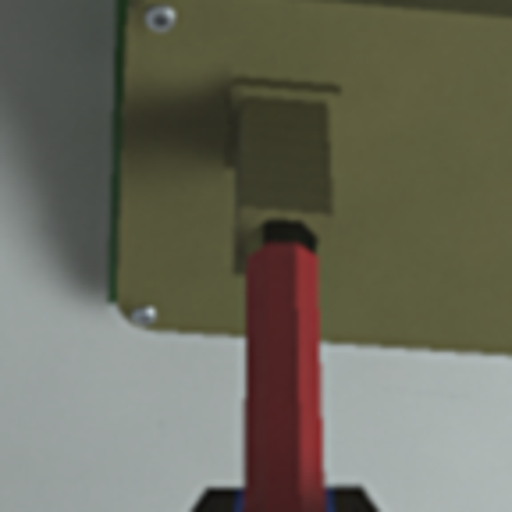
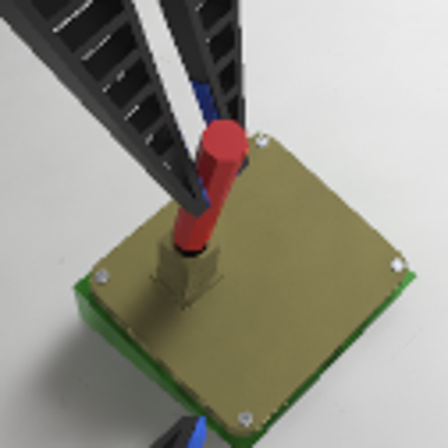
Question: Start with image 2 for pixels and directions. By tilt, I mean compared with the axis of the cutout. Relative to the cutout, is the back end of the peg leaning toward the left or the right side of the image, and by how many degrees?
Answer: Toward the right side, 4.7 degrees
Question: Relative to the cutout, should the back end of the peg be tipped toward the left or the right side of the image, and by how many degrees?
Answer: Toward the left side, 4.7 degrees
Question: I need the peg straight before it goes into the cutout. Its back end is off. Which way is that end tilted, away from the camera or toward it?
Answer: Toward the camera.
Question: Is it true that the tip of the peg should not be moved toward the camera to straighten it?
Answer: No
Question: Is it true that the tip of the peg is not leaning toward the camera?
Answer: Yes
